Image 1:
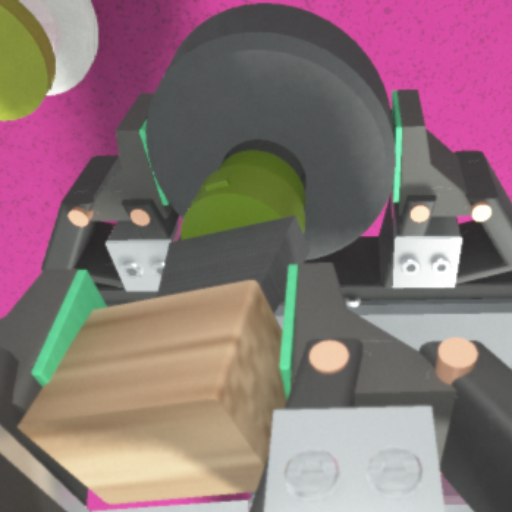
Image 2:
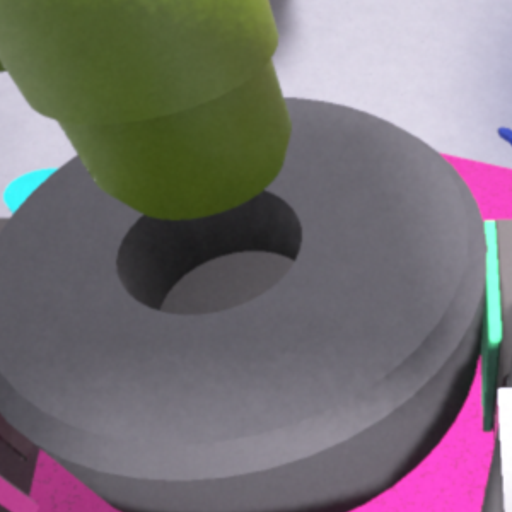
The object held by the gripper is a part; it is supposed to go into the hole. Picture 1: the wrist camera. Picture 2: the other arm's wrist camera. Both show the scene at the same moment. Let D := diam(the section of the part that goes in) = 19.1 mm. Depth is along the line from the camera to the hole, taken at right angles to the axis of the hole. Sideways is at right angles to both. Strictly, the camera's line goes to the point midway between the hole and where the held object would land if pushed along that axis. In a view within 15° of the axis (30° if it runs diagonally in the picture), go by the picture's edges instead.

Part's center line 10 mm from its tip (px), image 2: x=162, y=73
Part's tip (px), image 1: x=263, y=187
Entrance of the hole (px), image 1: x=263, y=180
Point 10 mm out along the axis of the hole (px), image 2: x=179, y=170
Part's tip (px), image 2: x=205, y=168
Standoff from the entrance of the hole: 7.8 mm
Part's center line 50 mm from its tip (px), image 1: x=196, y=354

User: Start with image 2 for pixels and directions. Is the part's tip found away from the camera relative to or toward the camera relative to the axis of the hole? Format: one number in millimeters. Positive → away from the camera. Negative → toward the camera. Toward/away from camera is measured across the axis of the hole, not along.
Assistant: 2.2
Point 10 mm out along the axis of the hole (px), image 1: x=259, y=205

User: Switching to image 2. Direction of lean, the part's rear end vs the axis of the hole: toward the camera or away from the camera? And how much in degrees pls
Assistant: Away, 6°

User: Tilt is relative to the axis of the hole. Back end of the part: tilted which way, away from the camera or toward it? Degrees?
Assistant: Away from the camera, 6°
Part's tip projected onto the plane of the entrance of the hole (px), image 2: x=227, y=224
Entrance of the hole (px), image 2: x=211, y=243

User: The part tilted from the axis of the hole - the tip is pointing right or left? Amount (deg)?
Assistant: Right, 2°
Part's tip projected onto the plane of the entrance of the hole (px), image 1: x=266, y=167
